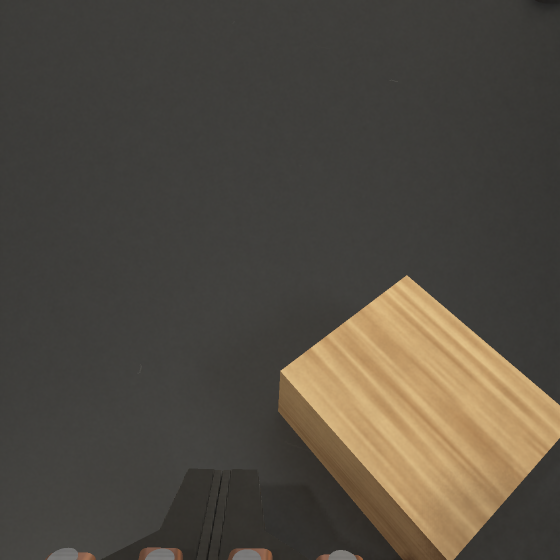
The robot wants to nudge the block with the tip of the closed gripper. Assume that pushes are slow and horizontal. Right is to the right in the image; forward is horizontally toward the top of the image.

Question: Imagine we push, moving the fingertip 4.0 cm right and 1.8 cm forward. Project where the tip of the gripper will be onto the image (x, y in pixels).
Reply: (394, 414)

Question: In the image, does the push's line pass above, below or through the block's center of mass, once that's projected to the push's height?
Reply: Through it

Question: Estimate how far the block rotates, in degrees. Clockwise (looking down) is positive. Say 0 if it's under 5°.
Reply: 0

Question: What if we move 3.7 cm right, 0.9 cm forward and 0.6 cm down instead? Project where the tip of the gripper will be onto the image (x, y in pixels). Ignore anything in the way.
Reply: (382, 459)

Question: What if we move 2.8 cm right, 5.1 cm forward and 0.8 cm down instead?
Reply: (333, 315)

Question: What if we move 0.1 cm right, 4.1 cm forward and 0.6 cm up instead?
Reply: (237, 317)
